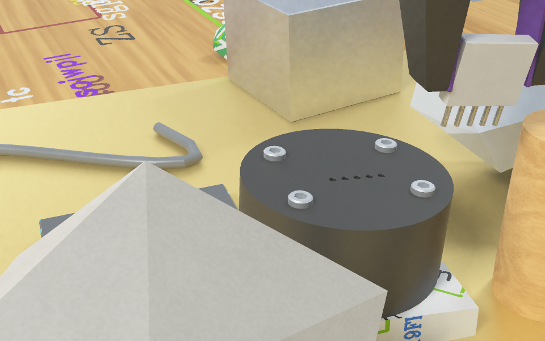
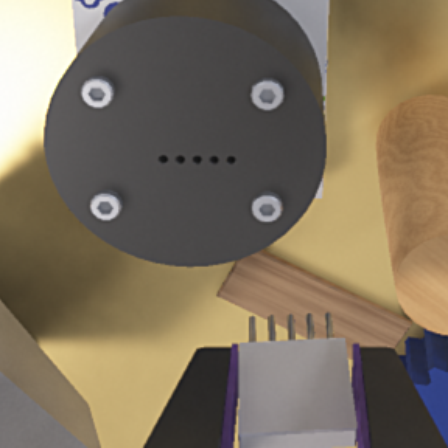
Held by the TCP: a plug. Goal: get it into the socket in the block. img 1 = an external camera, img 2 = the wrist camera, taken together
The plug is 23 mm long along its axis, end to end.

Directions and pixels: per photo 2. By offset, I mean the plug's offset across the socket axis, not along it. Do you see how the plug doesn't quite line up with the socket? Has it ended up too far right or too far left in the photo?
It's ended up too far right.

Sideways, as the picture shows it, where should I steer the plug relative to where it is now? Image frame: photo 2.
Further left

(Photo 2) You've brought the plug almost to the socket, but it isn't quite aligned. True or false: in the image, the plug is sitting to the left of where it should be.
False

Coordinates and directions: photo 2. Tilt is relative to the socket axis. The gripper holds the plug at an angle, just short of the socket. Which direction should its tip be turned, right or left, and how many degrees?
Right, 4 degrees

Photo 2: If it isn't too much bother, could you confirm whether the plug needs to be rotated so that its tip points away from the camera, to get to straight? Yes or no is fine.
Yes

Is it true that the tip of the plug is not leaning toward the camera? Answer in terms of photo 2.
No

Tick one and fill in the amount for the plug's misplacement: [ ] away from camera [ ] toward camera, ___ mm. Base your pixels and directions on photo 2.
Away from camera, 16.7 mm
